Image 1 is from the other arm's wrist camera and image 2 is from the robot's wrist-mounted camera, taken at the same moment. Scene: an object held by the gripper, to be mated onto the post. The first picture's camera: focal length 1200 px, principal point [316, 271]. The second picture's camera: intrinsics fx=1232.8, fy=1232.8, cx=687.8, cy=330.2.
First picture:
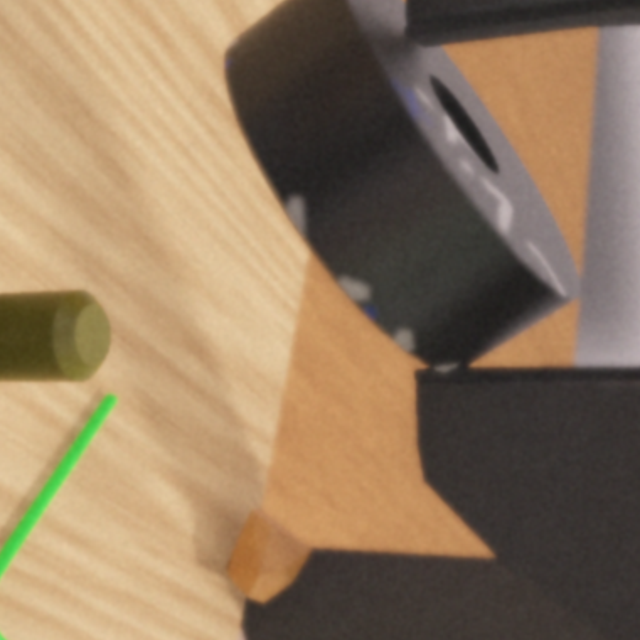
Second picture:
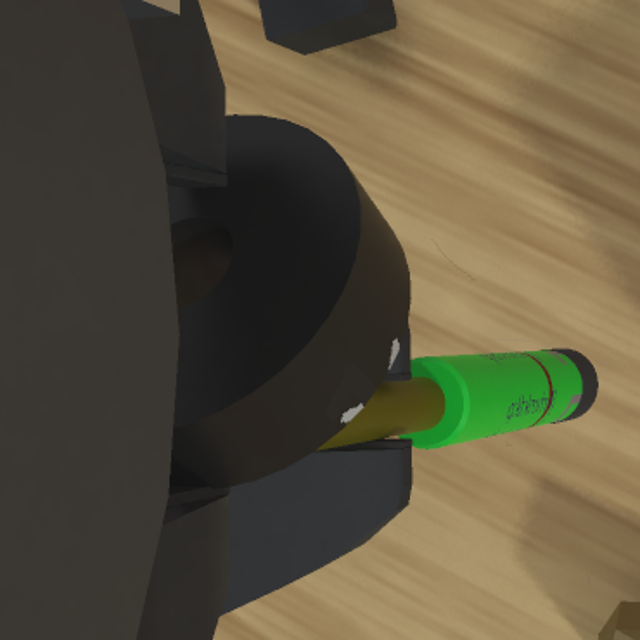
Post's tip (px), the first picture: [93, 335]
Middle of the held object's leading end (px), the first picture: [351, 203]
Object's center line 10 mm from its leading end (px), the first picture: [456, 129]
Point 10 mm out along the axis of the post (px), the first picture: [207, 332]
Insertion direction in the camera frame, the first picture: [-0.91, 0.04, 0.41]
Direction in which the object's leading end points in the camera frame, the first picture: [-0.78, 0.54, 0.32]
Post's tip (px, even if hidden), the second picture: [270, 424]
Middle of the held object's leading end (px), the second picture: [246, 329]
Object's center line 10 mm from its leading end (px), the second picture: [185, 268]
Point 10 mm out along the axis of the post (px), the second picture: [212, 432]
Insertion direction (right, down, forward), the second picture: [0.23, 0.00, 0.97]
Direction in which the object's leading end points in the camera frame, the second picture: [0.19, 0.50, 0.84]
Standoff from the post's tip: 17.9 mm
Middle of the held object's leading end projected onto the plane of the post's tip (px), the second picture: [347, 329]
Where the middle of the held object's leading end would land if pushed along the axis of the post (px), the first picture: [154, 217]
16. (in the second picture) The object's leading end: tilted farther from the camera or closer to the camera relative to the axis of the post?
Farther
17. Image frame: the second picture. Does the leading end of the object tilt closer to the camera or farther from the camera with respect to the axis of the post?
Farther
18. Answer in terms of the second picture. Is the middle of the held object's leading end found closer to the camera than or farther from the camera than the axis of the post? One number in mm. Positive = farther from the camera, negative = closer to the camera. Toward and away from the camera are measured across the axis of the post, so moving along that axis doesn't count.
-9.6
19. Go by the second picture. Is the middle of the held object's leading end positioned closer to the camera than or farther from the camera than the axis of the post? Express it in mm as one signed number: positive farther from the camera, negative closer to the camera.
-9.6
